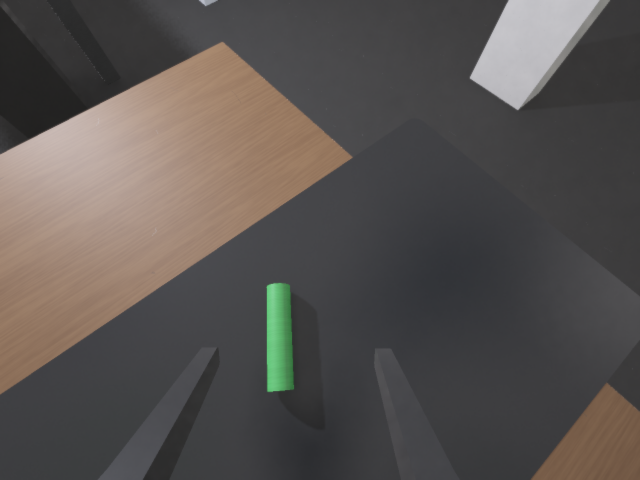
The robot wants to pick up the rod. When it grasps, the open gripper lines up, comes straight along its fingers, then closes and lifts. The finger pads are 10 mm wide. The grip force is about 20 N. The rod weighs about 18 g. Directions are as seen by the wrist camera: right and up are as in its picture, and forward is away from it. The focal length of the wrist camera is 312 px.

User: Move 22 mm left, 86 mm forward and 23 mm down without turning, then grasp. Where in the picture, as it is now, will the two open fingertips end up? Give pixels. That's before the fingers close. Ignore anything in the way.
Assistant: (227, 342) and (324, 343)

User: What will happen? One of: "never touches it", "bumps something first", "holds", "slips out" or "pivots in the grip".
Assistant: holds

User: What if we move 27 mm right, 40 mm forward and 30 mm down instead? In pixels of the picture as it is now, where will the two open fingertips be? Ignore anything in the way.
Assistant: (286, 380) and (408, 381)

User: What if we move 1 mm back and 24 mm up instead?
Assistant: (217, 303) and (374, 304)

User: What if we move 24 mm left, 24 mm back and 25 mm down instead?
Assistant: (136, 442) and (322, 443)

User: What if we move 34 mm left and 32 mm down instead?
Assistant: (146, 424) and (302, 425)

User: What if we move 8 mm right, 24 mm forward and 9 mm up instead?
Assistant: (247, 322) and (381, 323)

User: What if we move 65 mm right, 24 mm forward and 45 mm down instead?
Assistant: (354, 422) and (488, 423)

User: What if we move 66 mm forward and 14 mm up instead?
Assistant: (250, 298) and (357, 299)

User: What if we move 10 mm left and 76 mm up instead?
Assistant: (197, 189) and (353, 190)
